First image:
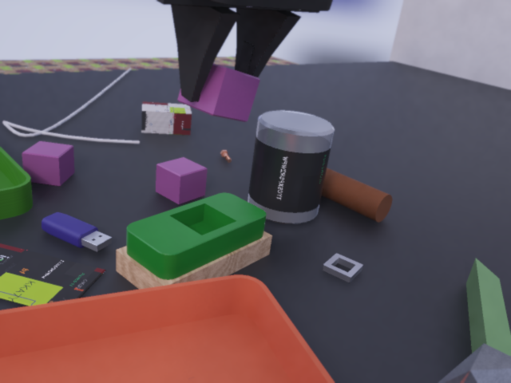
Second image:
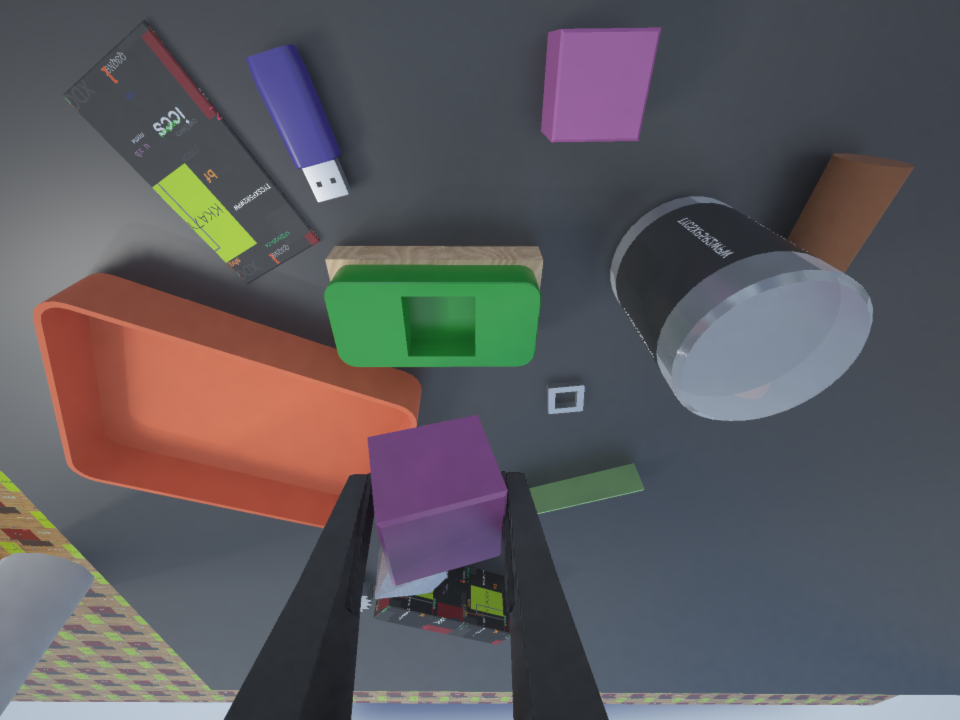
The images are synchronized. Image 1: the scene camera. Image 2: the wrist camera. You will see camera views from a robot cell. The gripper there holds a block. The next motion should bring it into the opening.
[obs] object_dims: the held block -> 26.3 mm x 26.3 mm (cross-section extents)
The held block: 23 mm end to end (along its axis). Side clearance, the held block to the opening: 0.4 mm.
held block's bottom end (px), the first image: (212, 112)
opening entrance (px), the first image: (203, 218)
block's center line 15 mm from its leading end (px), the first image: (220, 83)
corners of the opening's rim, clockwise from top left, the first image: (169, 215), (204, 203), (236, 221), (201, 235)
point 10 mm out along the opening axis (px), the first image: (204, 202)
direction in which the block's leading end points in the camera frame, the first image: [-0.30, 0.93, 0.22]
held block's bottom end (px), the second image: (427, 458)
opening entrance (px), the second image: (440, 328)
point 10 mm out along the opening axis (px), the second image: (438, 343)
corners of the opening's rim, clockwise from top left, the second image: (400, 296), (476, 296), (475, 356), (408, 356)
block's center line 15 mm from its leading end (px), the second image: (439, 509)
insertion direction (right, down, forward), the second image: [-0.02, -0.61, 0.79]
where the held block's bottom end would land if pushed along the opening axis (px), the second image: (440, 327)
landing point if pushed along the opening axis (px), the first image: (203, 218)
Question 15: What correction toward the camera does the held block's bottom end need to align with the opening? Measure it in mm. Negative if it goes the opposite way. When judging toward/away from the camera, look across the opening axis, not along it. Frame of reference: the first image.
0.2
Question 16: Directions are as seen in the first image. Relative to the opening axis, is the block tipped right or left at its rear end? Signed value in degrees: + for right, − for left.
11
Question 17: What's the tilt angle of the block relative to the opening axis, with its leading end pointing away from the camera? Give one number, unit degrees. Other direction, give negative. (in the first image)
-10
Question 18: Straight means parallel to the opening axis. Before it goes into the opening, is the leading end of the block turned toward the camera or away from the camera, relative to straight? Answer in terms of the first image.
toward
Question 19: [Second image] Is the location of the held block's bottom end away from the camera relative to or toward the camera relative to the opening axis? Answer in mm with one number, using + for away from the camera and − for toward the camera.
-0.2
